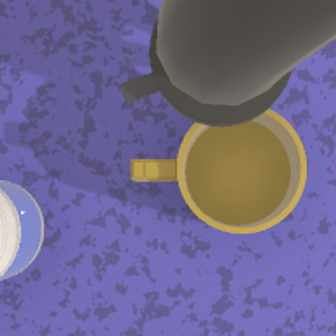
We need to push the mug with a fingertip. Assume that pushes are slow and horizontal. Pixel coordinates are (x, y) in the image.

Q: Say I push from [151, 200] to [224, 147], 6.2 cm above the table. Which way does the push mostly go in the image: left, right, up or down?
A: right

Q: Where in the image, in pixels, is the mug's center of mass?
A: [229, 170]

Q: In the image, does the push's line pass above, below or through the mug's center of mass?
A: Above it

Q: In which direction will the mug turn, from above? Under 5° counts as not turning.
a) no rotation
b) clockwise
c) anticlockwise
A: b
